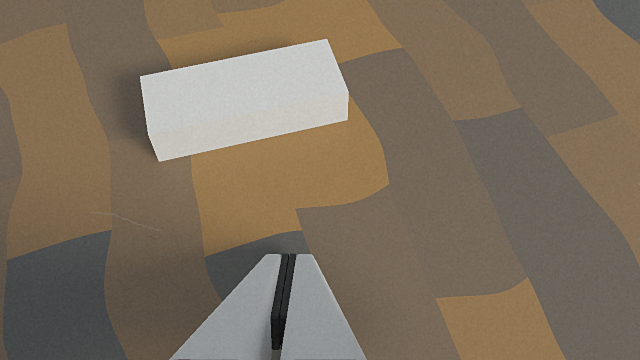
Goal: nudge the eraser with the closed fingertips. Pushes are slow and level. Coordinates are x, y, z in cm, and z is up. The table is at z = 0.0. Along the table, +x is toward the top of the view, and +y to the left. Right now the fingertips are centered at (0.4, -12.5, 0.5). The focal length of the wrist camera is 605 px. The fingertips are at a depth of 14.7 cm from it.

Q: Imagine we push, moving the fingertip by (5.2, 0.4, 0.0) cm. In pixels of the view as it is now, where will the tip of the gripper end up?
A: (280, 105)

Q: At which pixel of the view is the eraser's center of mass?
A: (245, 98)

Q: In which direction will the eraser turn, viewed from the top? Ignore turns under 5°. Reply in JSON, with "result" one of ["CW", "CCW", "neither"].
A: {"result": "CCW"}

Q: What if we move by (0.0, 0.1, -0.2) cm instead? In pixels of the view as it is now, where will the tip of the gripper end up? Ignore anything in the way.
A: (285, 270)
